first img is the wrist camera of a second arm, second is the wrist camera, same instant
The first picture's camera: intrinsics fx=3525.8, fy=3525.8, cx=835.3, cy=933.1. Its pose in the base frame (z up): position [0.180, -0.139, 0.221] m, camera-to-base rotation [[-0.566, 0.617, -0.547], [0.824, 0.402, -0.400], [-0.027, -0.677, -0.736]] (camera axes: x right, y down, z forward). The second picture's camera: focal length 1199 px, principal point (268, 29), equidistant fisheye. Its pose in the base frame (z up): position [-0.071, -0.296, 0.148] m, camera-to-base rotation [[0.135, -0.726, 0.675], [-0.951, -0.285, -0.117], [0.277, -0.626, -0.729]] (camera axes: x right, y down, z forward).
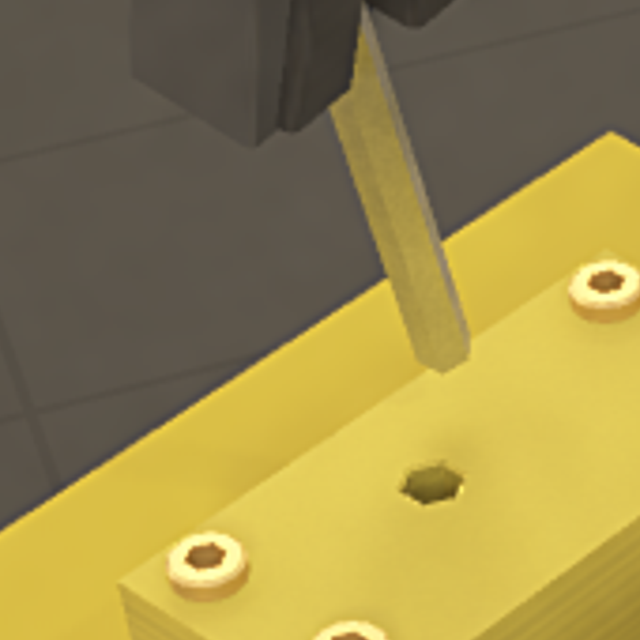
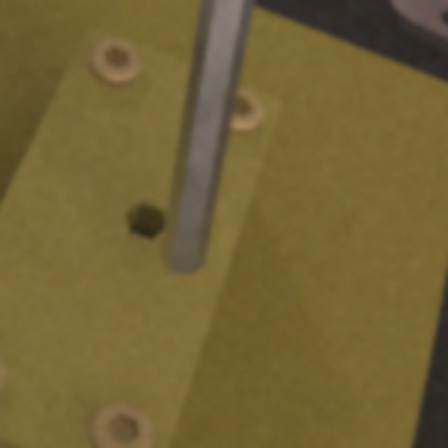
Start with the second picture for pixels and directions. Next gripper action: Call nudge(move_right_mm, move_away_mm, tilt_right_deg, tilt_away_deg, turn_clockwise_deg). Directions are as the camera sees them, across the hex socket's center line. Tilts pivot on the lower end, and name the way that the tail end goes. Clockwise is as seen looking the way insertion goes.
nudge(-5.9, 7.8, 11, -16, 10)
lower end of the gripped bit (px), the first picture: (444, 350)
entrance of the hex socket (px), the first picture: (432, 481)
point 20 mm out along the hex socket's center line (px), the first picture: (405, 294)
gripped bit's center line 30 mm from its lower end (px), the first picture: (375, 142)
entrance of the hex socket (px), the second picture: (146, 219)
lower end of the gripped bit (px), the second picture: (182, 262)
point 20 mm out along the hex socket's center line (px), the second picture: (182, 128)
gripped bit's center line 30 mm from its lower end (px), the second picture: (220, 42)
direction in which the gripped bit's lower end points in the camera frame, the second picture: [-0.17, 0.85, 0.50]
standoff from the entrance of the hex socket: 6.6 mm
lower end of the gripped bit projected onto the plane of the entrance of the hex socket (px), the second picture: (170, 288)
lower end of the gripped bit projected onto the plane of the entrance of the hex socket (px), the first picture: (452, 410)
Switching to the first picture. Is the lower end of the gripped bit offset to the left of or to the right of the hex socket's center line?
right
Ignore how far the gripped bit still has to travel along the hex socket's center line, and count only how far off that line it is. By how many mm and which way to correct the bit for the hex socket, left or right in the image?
2.6 mm left
